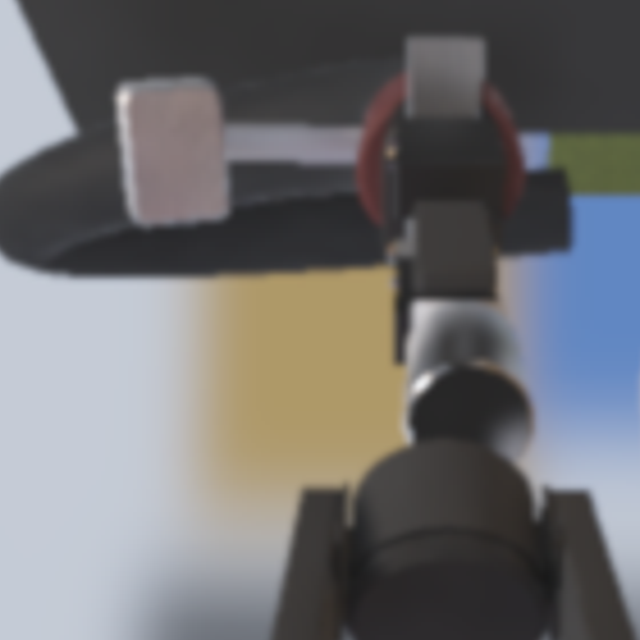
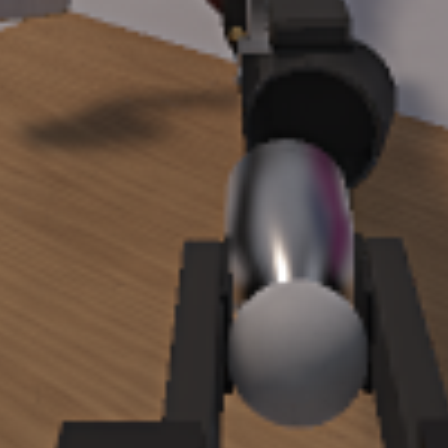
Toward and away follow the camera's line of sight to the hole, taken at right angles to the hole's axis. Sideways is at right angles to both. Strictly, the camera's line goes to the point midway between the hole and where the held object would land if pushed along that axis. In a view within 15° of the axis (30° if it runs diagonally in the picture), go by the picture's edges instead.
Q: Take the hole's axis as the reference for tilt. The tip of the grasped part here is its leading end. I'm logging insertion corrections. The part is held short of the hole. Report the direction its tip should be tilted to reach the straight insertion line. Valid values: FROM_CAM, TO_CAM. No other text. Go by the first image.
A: FROM_CAM
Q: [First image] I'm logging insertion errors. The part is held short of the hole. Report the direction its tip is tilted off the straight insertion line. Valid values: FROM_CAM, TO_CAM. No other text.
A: TO_CAM
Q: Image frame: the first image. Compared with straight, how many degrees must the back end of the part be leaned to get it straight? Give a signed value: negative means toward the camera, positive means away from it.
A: -14°
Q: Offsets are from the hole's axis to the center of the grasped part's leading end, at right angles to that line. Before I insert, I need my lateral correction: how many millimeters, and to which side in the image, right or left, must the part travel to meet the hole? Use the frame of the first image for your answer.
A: 5.5 mm, left
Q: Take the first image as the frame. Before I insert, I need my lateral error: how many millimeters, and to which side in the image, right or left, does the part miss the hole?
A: 5.5 mm, right
